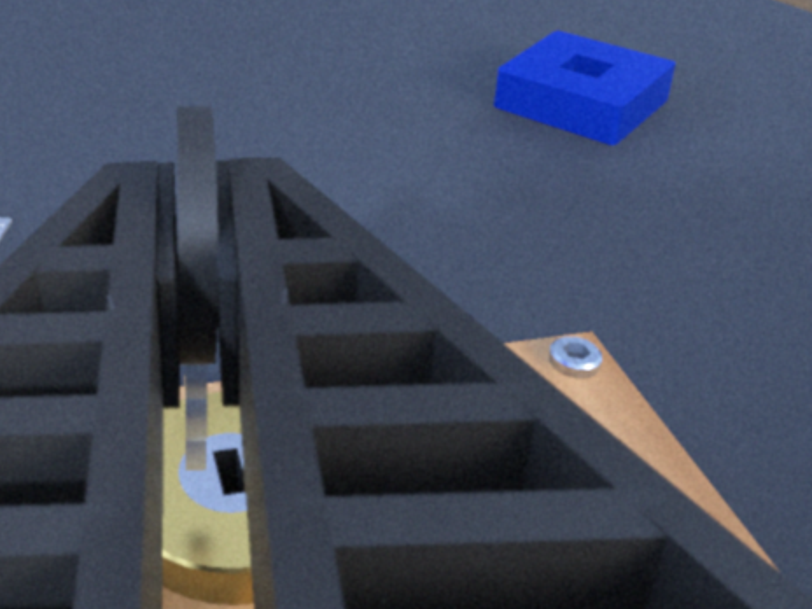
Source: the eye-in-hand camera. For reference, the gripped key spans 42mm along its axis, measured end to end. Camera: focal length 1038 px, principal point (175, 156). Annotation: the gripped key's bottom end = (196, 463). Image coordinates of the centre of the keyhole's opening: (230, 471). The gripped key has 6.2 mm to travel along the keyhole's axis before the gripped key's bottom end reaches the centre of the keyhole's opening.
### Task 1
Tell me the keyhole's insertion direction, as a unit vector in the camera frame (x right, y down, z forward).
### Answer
[0.04, 0.87, 0.50]

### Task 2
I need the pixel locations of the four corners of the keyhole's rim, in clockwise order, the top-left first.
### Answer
(212, 451), (237, 447), (249, 492), (223, 496)

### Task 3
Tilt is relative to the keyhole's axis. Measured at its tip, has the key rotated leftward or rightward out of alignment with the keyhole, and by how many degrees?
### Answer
Leftward, 1.5°

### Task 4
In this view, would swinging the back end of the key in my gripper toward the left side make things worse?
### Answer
No

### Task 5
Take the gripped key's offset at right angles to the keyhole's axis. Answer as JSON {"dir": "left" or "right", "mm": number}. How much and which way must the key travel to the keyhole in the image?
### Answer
{"dir": "right", "mm": 3.9}

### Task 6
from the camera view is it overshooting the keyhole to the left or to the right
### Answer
to the left

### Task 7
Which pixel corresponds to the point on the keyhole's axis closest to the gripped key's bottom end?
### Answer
(229, 432)

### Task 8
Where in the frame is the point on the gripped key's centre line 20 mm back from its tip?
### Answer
(195, 323)

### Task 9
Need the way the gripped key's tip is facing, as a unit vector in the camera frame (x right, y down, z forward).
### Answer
[0.01, 0.86, 0.51]

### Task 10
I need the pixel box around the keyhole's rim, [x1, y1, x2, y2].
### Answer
[212, 447, 249, 496]

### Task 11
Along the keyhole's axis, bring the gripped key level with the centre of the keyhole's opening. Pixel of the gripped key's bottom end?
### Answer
(197, 503)

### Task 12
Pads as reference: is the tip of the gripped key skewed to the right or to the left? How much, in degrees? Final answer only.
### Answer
left, 1.5°

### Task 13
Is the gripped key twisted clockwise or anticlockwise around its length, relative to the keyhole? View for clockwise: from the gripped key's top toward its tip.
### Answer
clockwise

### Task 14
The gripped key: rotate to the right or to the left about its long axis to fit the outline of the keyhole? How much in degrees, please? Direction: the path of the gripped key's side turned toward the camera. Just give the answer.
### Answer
right, 8.5°

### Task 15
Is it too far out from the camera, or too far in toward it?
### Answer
Too far in toward the camera, 4.6 mm.

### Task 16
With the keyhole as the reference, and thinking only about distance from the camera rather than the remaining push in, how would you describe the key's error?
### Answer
Closer to the camera than the target
